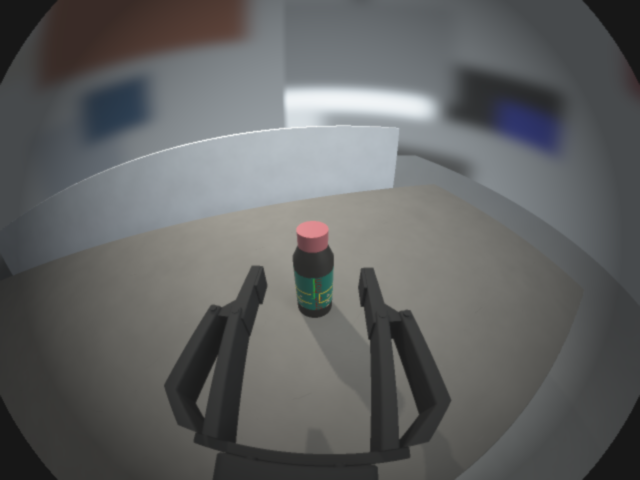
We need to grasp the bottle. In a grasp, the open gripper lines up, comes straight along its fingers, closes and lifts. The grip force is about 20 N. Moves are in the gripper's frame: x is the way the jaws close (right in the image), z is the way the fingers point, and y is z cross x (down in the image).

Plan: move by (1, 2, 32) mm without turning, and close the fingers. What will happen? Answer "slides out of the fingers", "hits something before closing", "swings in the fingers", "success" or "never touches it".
slides out of the fingers
